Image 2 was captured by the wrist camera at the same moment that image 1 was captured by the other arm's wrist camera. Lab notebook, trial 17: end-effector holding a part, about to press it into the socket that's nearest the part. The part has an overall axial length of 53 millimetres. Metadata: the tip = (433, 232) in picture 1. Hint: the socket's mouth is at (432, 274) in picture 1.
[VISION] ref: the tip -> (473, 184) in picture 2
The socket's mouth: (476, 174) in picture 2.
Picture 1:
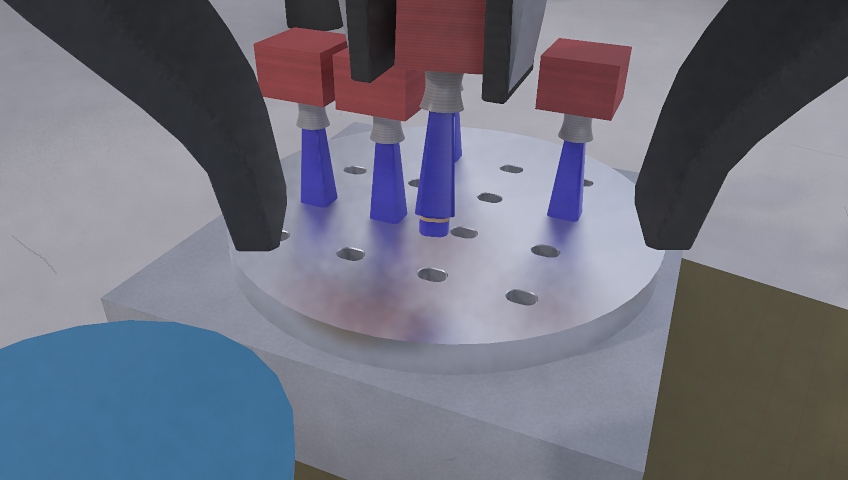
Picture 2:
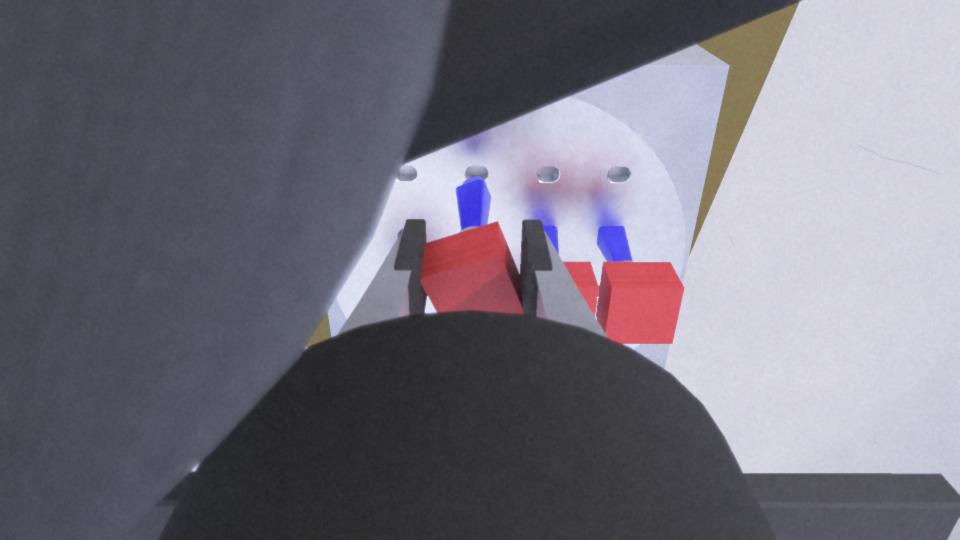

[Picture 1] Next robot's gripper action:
Swing the part's tail end 2.2° to the left and 6.1° toward the viewer, pivoting on its tip. Turn it 20.3° clockwise, as seen from its tail end. Move the part 2.5 mm away from the viewer. Then push it straight in.

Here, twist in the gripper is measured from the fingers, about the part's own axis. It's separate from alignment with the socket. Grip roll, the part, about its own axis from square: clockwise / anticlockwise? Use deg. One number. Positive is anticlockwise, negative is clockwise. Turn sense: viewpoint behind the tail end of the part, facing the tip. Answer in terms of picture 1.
20.3
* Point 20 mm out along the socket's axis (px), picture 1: (434, 203)
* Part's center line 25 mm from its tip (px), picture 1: (440, 128)
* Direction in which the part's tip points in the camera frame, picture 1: [-0.06, 0.90, 0.43]
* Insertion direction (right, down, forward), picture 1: [-0.02, 0.85, 0.52]
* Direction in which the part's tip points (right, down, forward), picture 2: [-0.01, -0.61, 0.79]
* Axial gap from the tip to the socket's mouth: 13.5 mm
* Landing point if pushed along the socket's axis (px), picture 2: (473, 167)
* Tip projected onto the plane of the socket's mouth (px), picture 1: (432, 280)
